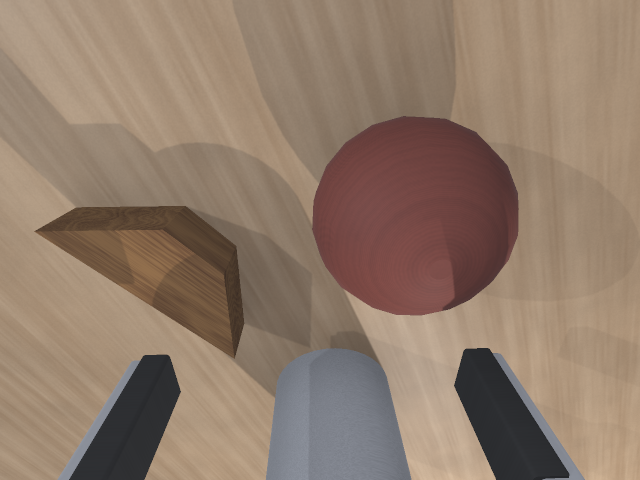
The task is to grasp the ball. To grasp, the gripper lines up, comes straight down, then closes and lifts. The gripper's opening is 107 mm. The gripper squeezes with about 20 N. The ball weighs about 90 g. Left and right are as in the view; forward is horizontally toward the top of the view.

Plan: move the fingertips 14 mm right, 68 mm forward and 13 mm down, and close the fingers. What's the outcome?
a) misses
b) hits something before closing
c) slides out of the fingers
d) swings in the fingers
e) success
e

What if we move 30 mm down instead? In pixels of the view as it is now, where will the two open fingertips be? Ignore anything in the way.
(200, 320) and (432, 315)
